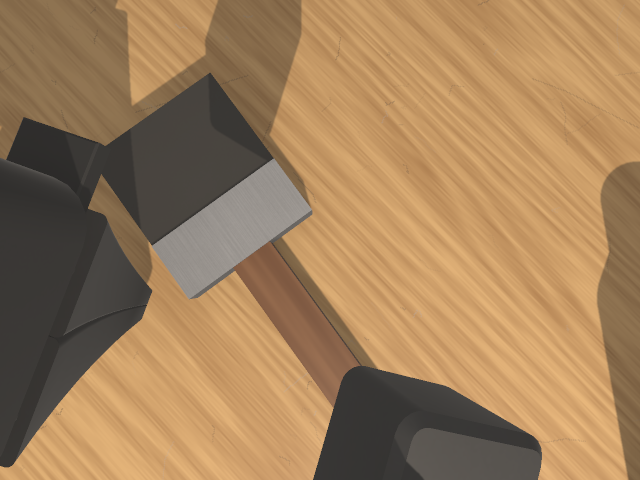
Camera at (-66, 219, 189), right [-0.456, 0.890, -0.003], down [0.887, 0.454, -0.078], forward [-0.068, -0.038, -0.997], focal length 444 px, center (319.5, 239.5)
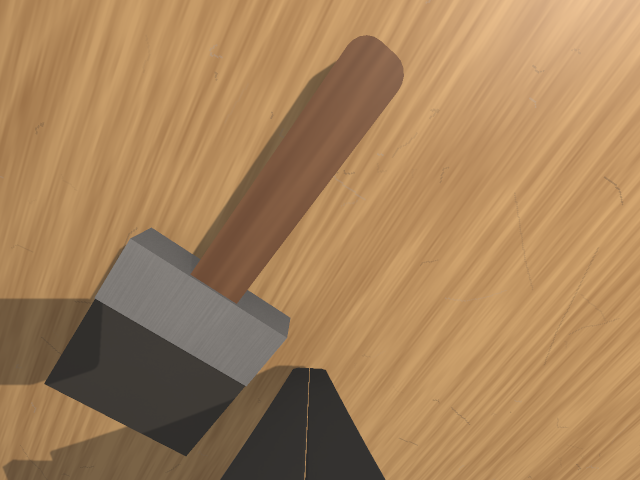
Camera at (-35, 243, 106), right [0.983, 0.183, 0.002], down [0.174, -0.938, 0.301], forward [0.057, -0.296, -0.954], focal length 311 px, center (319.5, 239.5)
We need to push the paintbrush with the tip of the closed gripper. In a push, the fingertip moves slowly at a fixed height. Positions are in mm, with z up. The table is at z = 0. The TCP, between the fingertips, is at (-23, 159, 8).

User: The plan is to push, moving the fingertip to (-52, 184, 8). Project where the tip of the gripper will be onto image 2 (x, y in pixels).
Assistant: (241, 303)

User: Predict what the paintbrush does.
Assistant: It slides, and turns counterclockwise by about 10° (seen from above).

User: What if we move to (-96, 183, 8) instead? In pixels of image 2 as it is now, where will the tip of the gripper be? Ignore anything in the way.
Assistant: (114, 285)

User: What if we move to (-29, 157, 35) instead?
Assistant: (286, 439)

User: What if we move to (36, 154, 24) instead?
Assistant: (470, 441)
